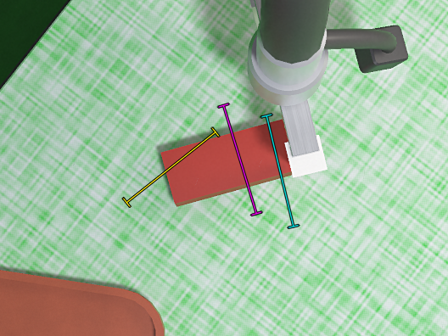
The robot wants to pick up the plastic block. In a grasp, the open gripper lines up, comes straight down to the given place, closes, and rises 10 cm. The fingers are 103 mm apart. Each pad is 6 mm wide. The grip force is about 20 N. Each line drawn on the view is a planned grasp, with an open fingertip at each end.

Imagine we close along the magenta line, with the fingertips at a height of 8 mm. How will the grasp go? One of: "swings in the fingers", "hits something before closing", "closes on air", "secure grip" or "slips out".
secure grip
